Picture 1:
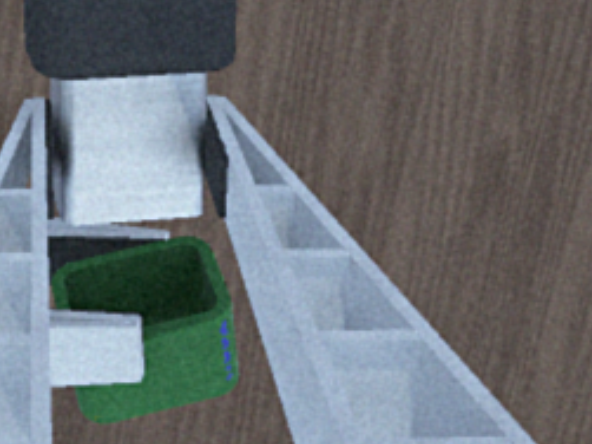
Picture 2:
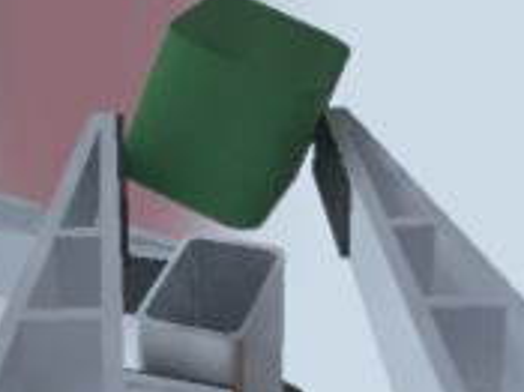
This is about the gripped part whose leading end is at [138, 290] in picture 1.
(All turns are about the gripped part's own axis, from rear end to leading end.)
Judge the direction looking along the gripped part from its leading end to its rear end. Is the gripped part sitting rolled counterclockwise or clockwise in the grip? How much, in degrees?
Counterclockwise, 21.6°
